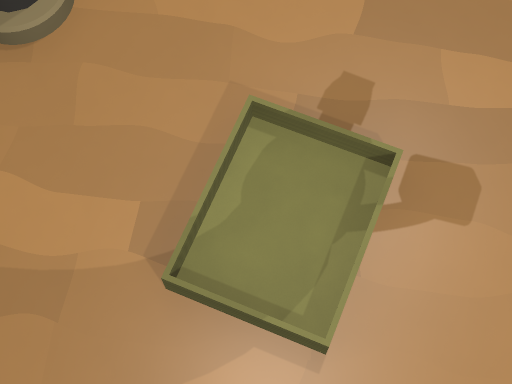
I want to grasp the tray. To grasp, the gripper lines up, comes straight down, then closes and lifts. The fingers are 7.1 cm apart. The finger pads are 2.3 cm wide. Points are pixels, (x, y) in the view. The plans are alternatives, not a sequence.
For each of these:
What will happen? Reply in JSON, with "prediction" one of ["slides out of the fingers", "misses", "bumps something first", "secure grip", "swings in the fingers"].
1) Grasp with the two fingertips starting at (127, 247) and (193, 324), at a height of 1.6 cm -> {"prediction": "slides out of the fingers"}
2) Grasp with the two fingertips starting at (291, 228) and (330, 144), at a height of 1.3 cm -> {"prediction": "bumps something first"}
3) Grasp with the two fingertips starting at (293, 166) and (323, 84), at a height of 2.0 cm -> {"prediction": "secure grip"}
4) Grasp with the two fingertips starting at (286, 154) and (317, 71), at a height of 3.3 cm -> {"prediction": "misses"}
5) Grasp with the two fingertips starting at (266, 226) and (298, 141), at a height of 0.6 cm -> {"prediction": "bumps something first"}
